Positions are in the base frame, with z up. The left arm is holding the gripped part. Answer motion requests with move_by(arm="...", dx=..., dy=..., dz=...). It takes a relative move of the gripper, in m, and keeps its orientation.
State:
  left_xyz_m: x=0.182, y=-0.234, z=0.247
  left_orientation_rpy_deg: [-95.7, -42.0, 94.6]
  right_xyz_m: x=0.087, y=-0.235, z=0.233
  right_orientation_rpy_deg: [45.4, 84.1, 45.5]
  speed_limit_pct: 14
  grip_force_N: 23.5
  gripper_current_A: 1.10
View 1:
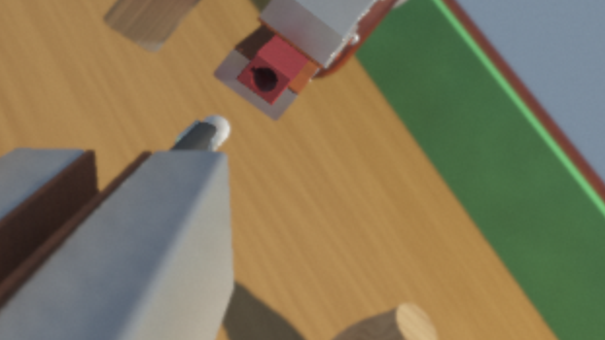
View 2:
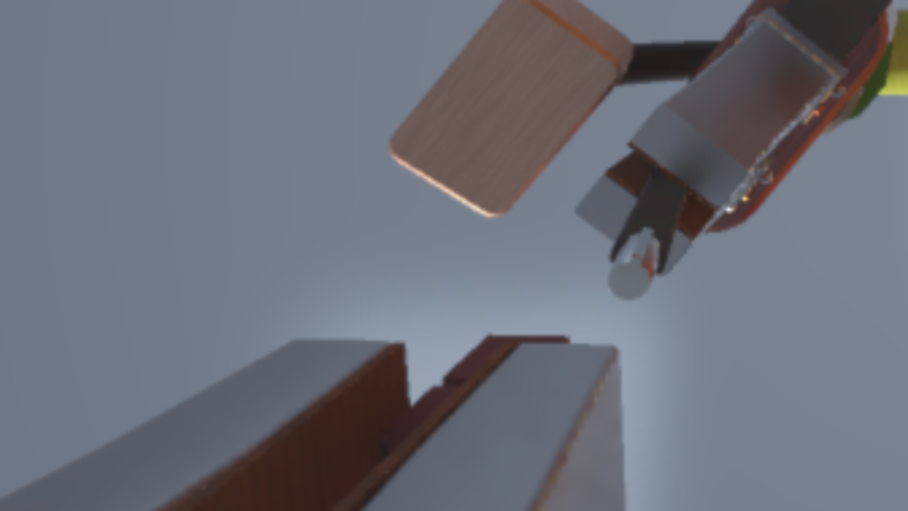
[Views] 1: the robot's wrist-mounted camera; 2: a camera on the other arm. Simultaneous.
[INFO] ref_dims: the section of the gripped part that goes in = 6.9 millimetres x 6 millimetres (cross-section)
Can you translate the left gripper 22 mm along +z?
move_by(arm="left", dx=0.000, dy=0.000, dz=0.022)
